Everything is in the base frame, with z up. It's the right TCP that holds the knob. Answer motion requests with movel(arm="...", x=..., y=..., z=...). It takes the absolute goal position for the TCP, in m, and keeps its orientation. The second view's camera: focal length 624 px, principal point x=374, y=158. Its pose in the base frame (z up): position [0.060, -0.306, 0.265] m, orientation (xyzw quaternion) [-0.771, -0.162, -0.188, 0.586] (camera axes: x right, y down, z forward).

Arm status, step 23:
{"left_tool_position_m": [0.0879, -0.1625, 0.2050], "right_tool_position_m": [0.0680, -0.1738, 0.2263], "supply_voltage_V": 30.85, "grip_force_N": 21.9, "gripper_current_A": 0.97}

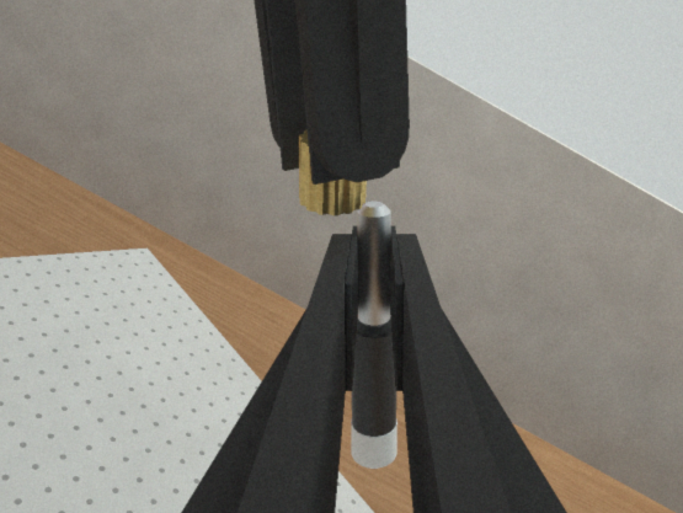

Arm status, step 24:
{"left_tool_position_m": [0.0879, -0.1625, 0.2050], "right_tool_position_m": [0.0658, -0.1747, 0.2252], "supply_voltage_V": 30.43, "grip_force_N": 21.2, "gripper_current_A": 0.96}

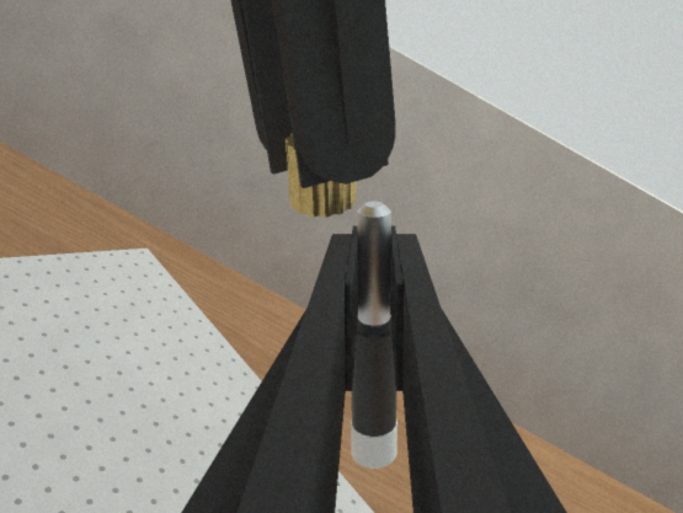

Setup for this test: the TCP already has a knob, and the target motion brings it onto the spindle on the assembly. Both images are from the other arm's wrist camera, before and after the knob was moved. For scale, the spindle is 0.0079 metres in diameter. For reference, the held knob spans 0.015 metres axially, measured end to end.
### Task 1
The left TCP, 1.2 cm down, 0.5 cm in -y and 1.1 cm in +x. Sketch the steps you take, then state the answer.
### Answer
Now at [0.0879, -0.1625, 0.2050]
Move by [0.0110, -0.0050, -0.0120]
x: 0.0879 + 0.0110 = 0.0989
y: -0.1625 - 0.0050 = -0.1675
z: 0.2050 - 0.0120 = 0.1930
=> movel(arm="left", x=0.0989, y=-0.1675, z=0.1930)
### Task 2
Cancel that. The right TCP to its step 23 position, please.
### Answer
movel(arm="right", x=0.0680, y=-0.1738, z=0.2263)
